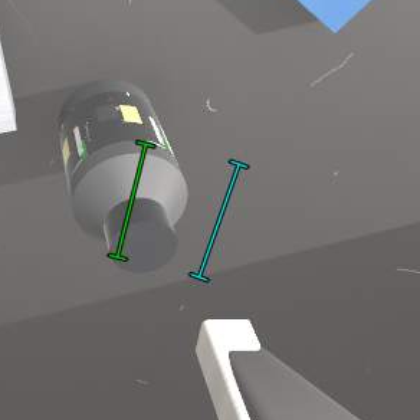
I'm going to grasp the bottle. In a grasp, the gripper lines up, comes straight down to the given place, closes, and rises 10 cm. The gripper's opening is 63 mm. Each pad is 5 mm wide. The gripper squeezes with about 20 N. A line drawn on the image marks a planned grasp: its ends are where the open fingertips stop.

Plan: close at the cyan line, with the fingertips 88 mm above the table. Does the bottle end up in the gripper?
No.
